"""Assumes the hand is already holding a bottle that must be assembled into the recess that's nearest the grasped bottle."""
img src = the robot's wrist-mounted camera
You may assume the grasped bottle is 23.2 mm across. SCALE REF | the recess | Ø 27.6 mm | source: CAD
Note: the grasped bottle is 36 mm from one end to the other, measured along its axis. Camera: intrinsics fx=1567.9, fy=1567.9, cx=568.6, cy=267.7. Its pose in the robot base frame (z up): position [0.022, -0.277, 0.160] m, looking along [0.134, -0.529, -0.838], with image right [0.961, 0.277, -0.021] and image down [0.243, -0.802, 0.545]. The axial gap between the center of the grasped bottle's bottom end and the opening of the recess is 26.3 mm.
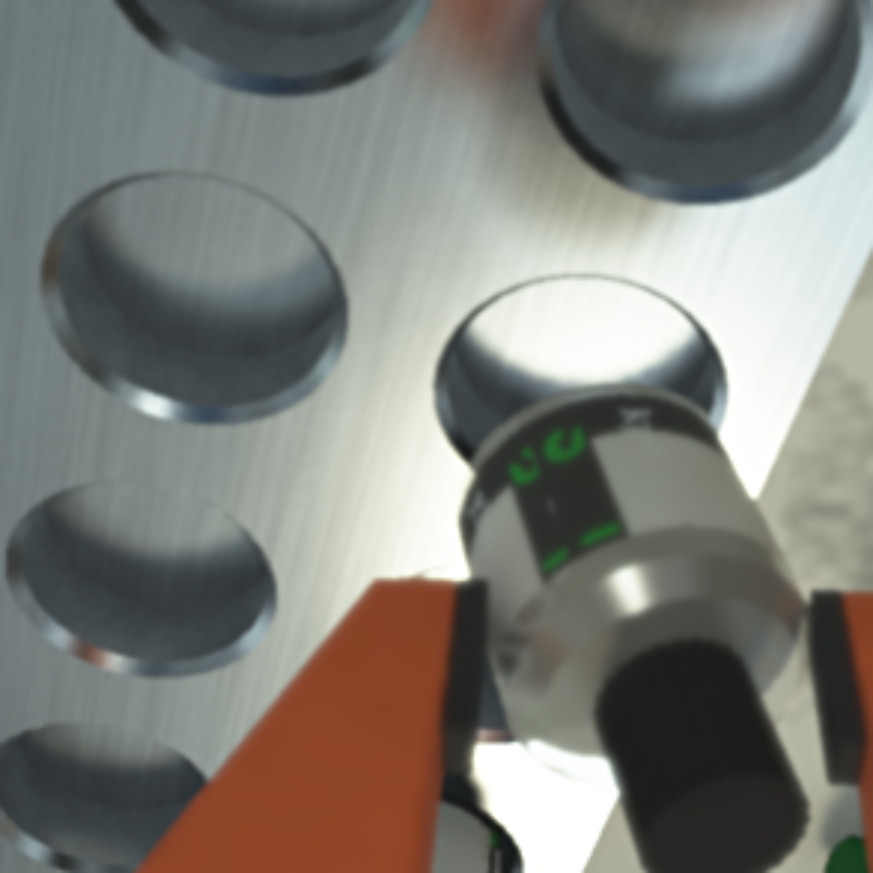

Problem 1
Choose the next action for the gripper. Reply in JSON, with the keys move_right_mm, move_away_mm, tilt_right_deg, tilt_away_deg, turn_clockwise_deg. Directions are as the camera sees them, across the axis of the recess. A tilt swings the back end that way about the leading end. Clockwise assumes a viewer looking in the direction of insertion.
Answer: {"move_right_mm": -0.7, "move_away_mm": 11.7, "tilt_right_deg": -15, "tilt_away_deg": 1, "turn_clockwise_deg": 0}
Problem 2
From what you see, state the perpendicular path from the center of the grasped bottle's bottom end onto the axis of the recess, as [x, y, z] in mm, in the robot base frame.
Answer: [2.4, -11.5, 0.0]
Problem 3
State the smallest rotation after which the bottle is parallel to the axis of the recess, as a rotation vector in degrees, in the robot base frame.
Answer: [5, -14, 0]
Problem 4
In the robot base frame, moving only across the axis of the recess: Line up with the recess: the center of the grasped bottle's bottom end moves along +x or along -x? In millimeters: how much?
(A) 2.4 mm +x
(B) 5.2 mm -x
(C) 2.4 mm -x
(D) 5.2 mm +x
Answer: A
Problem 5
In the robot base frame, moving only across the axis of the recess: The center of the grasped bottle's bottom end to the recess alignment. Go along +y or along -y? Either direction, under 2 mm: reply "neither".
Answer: -y
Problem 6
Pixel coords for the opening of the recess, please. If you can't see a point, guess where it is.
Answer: (581, 398)
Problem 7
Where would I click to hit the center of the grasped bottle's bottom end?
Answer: (587, 481)
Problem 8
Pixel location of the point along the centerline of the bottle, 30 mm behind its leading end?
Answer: (696, 761)
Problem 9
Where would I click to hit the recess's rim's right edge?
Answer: (716, 401)
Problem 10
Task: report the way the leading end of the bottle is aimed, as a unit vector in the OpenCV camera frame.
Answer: [-0.24, -0.52, 0.82]
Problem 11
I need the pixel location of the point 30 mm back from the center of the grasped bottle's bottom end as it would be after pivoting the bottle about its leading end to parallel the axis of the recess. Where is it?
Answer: (582, 774)
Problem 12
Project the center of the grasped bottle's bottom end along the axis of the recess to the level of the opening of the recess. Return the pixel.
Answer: (590, 303)
